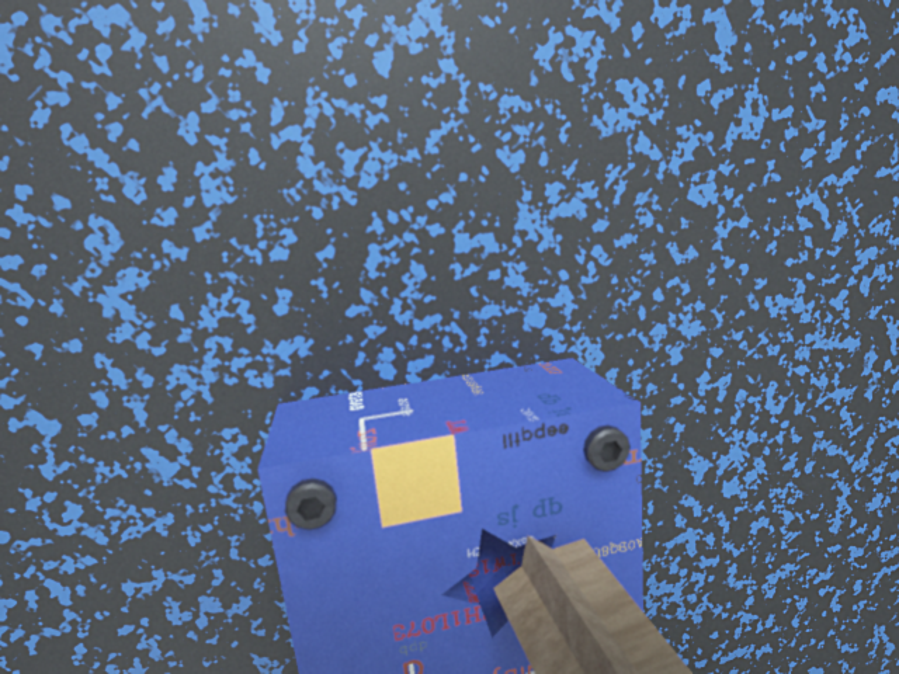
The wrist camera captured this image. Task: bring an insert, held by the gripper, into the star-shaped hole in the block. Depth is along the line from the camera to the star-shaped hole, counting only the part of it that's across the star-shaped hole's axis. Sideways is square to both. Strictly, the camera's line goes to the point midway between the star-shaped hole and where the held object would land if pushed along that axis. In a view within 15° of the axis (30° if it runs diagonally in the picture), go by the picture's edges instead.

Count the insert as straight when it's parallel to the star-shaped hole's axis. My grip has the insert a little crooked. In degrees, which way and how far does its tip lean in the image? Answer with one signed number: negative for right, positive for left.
3°

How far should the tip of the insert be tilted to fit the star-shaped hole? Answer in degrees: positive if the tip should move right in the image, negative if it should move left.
+3°

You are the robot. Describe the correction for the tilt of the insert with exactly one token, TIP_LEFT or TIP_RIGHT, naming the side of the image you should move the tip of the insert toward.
TIP_RIGHT

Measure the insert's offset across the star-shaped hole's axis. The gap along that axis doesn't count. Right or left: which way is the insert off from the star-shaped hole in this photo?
It's off to the right.

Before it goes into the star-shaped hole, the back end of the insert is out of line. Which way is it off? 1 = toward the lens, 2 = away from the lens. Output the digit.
2

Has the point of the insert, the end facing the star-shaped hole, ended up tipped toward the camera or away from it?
Toward the camera

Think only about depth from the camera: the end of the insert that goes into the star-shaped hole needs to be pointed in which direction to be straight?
Away from the camera
